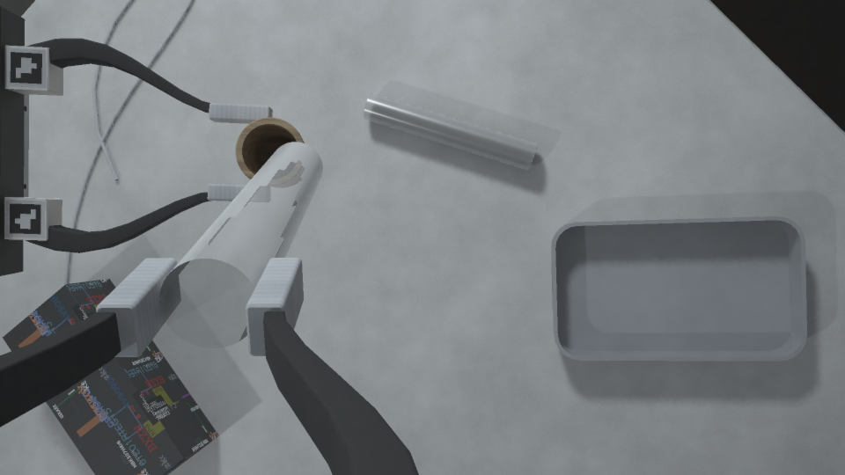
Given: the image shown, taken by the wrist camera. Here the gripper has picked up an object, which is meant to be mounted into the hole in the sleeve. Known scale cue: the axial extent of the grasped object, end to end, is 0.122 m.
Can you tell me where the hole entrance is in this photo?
(270, 151)

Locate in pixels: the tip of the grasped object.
(297, 167)

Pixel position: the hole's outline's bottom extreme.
(270, 179)

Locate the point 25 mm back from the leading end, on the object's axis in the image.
(286, 183)

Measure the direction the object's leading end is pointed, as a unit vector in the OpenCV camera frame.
[-0.04, -0.32, 0.95]

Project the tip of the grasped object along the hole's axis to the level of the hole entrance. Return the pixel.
(299, 169)

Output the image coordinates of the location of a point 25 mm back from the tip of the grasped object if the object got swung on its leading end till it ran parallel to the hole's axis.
(293, 163)

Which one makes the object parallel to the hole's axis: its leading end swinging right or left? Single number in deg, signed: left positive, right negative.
+5

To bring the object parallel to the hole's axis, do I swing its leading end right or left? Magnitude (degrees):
5° left

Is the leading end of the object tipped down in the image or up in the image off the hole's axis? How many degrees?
15° up

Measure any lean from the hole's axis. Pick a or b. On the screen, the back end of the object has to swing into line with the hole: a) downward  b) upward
b

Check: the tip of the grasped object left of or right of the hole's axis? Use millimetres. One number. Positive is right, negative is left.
+11

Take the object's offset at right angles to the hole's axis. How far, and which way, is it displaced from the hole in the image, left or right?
11 mm right

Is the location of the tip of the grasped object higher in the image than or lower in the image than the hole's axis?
Lower

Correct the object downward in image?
No
